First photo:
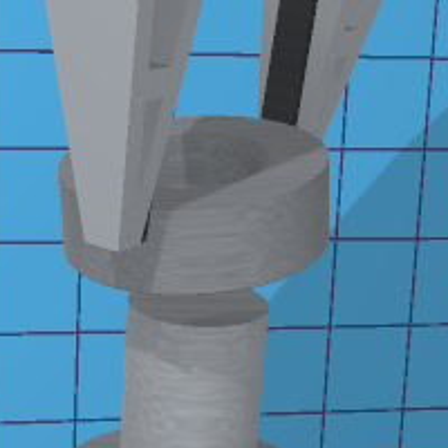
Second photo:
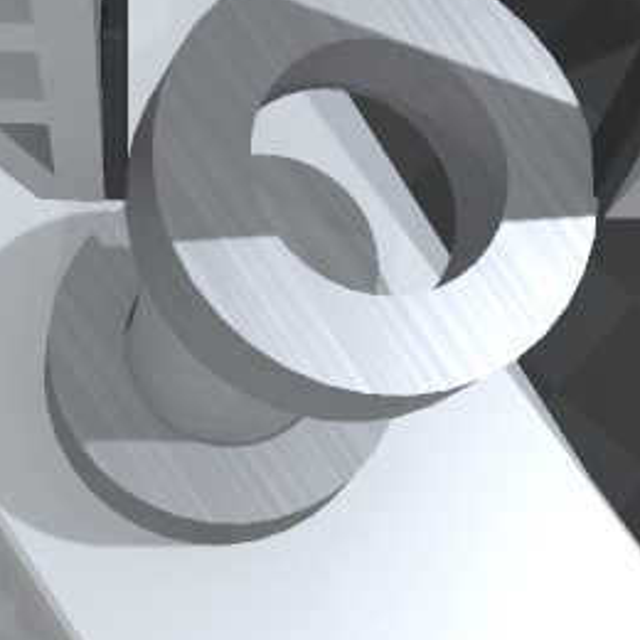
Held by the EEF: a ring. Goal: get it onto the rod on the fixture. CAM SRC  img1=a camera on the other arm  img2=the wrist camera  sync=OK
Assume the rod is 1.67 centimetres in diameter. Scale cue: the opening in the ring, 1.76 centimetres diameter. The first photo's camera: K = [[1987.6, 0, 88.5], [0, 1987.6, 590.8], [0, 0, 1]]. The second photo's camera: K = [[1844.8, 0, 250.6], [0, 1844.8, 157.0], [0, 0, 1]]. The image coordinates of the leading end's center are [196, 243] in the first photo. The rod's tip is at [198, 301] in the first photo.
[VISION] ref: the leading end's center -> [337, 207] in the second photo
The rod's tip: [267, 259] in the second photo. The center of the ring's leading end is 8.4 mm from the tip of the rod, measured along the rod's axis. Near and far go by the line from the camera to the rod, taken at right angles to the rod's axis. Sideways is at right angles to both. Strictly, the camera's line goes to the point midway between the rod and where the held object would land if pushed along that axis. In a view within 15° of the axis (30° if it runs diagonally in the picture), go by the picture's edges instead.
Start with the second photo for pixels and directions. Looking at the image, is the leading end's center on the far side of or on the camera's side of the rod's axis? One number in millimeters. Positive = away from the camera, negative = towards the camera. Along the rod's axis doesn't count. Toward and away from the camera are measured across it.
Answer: 3
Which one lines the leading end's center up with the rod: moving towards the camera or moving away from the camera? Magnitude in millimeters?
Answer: Towards, 3 mm
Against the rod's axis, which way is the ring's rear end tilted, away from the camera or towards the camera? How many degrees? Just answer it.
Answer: Towards, 1°
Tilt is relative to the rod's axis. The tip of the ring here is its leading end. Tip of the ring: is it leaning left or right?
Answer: Left.
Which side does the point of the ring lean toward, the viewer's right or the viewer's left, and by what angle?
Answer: The viewer's left, 7°
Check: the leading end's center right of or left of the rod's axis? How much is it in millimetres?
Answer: Right, 3 mm
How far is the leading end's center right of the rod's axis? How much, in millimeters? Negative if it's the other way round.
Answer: 3
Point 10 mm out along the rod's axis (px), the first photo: [204, 219]
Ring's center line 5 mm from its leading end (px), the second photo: [358, 186]
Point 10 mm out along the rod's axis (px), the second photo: [289, 212]
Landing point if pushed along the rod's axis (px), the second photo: [316, 246]
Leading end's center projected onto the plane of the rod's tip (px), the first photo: [191, 312]
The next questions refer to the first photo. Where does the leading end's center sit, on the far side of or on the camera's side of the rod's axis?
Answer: Camera's side
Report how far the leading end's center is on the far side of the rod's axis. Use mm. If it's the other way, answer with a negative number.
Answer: -4
